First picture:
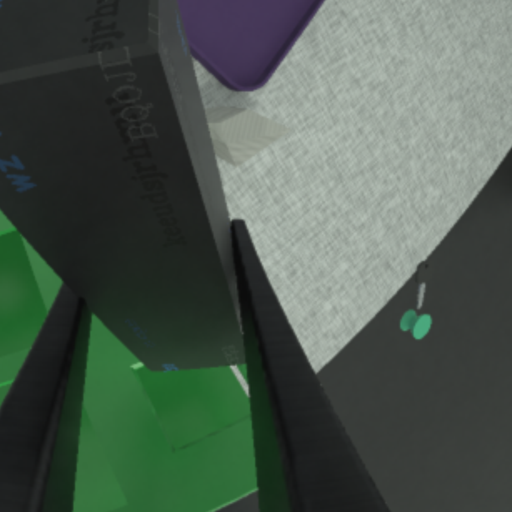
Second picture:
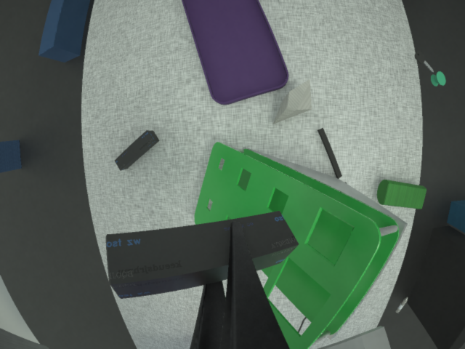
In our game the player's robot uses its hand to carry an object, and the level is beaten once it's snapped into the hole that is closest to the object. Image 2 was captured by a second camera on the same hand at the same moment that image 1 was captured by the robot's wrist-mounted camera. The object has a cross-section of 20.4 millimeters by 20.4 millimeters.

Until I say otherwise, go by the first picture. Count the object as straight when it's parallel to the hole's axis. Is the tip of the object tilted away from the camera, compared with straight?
Yes

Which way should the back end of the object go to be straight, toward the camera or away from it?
Away from the camera, by 6°.

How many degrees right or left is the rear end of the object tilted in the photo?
12° left.

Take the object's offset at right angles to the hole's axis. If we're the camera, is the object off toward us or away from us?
away from us

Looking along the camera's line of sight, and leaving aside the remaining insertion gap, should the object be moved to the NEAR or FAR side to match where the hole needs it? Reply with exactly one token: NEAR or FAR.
NEAR

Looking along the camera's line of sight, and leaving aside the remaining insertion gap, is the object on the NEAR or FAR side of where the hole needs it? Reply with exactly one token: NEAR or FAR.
FAR

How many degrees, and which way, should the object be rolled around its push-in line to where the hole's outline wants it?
25° counterclockwise.

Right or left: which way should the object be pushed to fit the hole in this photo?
It should be pushed to the right.

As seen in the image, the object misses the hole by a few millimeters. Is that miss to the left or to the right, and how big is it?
To the left, 2.3 mm
